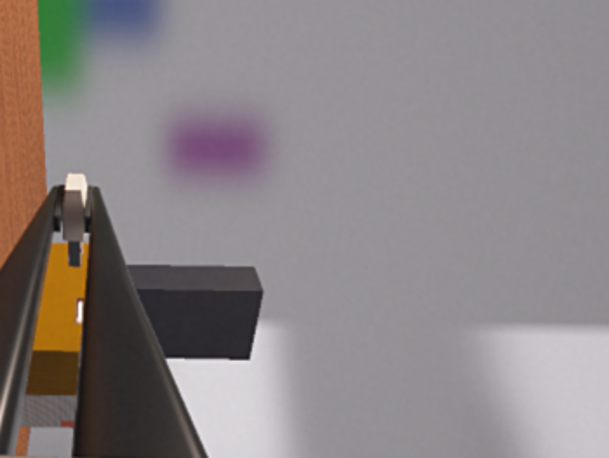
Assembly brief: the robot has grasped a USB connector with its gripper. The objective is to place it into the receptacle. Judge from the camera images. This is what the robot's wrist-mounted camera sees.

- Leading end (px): (75, 256)
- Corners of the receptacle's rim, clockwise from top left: (77, 298), (88, 298), (87, 323), (75, 323)
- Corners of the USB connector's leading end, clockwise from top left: (70, 246), (82, 246), (80, 267), (68, 267)
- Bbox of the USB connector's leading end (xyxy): [68, 246, 82, 267]
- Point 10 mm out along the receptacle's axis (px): (81, 293)
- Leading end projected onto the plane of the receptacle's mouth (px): (77, 310)
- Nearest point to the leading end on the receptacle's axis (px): (80, 256)
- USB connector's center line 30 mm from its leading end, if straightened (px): (73, 191)
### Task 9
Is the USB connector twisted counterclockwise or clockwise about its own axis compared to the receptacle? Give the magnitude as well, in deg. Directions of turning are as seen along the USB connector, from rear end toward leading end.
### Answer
Clockwise, 1°
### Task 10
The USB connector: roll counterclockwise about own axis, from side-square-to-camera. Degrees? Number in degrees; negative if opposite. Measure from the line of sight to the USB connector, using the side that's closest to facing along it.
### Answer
-4
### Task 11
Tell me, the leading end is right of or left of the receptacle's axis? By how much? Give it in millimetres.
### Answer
Left, 1.8 mm
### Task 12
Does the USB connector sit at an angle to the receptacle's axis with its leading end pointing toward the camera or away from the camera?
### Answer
Toward
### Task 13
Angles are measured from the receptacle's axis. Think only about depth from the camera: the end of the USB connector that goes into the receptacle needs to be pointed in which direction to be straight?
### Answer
Away from the camera
